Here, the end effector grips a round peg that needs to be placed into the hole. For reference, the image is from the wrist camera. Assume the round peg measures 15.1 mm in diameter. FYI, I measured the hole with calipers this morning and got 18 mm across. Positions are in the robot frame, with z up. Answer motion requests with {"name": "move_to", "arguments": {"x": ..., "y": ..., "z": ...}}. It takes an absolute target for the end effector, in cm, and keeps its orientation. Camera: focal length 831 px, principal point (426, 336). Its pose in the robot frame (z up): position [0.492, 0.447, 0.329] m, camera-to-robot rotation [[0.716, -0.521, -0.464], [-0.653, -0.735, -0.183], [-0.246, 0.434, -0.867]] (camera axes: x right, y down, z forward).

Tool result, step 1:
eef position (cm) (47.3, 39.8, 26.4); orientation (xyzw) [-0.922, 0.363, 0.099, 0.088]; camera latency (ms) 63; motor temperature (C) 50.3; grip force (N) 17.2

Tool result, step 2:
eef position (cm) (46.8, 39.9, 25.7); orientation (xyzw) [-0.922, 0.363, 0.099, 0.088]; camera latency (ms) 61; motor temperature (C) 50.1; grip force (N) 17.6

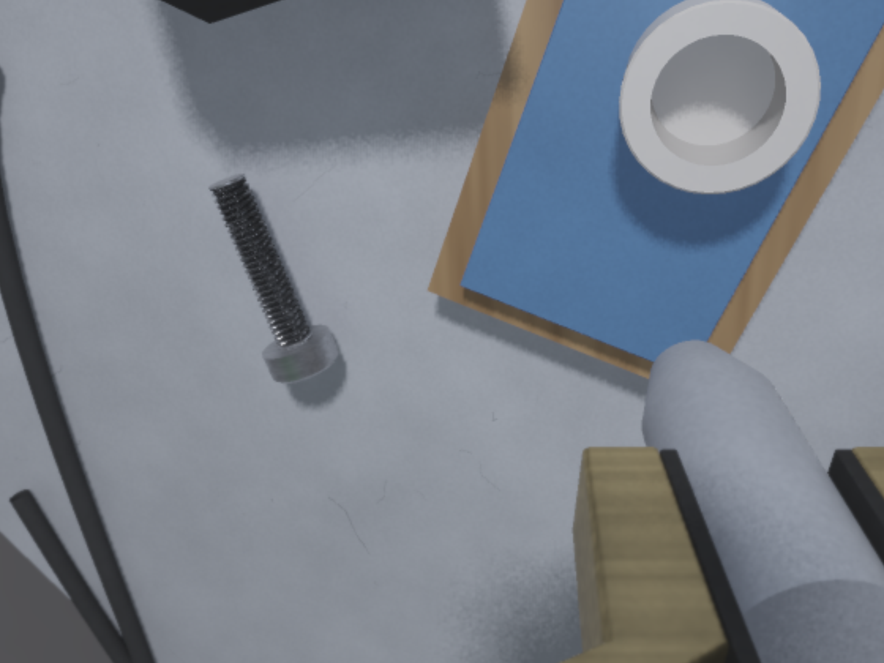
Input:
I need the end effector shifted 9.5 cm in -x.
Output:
{"name": "move_to", "arguments": {"x": 37.3, "y": 39.9, "z": 25.7}}

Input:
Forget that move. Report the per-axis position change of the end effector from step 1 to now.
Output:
(-0.5, 0.1, -0.7)
